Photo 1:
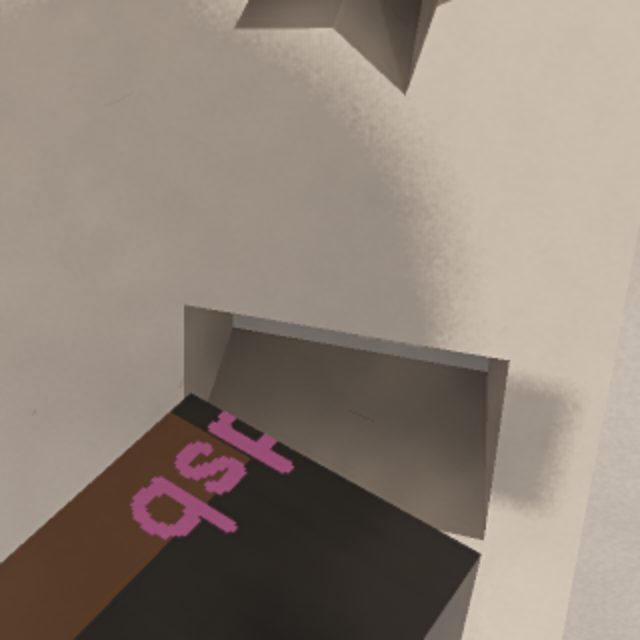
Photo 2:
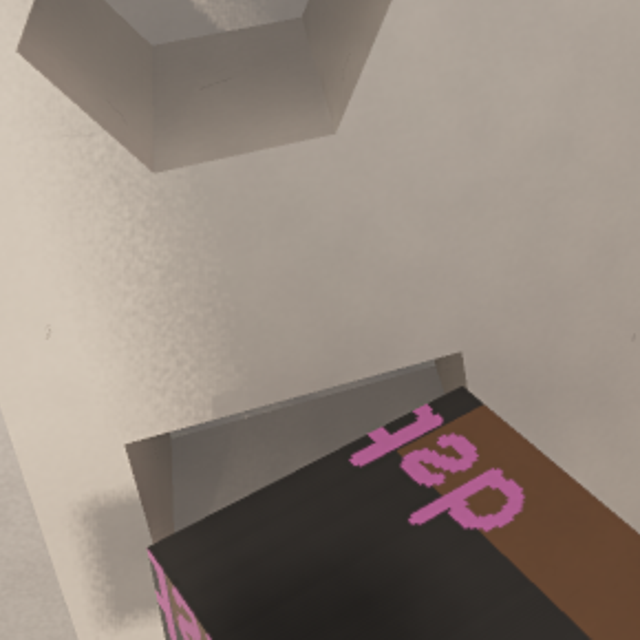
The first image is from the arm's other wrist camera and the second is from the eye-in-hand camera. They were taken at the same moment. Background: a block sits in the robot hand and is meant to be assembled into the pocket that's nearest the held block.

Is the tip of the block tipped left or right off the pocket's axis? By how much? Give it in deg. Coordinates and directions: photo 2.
Left, 21.4°

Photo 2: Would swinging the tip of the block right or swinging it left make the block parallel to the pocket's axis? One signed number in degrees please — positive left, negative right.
-21.4
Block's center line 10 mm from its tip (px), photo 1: (261, 607)
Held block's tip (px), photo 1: (313, 545)
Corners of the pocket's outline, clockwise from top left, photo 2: (124, 444), (461, 351), (488, 526), (176, 625)
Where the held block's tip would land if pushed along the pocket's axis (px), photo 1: (331, 453)
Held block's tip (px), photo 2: (328, 552)
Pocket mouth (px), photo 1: (332, 421)
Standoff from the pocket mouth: 14 mm
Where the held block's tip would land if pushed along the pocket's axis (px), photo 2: (311, 454)

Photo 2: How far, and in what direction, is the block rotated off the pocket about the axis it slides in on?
3.6 degrees clockwise

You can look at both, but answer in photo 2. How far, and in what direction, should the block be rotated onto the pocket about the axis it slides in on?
3.6 degrees counterclockwise

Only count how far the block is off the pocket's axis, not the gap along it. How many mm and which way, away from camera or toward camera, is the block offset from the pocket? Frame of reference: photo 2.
4 mm toward the camera.

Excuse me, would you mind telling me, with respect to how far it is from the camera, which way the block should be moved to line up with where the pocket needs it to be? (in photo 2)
Farther from the camera

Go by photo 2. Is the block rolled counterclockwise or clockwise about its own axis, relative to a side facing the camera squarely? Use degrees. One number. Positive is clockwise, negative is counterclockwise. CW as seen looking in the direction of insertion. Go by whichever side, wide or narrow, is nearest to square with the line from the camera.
23.0
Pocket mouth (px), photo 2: (319, 488)

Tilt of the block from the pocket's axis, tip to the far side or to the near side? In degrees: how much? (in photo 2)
Far side, 0.7°

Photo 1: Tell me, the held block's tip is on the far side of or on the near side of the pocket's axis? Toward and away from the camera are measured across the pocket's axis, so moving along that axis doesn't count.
Far side
